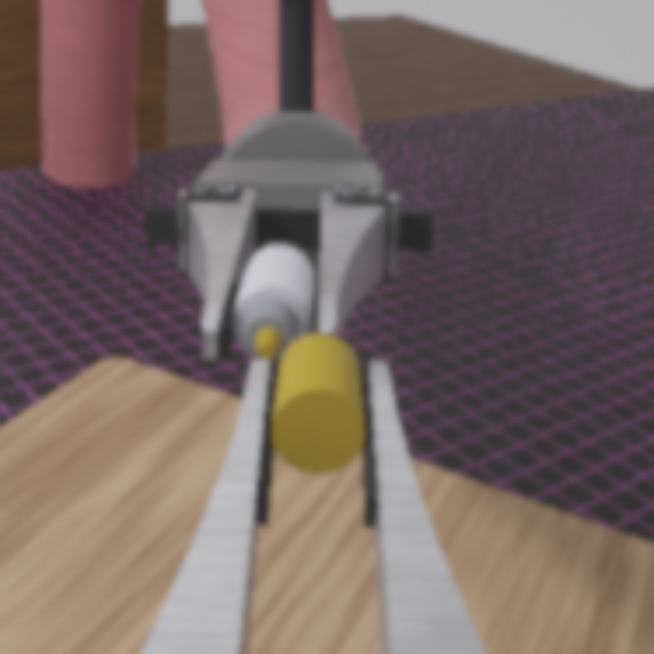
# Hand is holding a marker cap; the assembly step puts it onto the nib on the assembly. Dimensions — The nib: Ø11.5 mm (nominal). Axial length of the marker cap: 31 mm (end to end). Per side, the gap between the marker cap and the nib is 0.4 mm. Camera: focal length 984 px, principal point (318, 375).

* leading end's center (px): (319, 370)
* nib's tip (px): (266, 352)
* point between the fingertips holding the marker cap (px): (319, 373)
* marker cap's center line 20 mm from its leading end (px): (318, 408)
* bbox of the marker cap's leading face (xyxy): [280, 333, 358, 407]
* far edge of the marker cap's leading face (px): (315, 407)
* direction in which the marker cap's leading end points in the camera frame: [0.01, -0.33, 0.94]
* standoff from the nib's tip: 7 mm
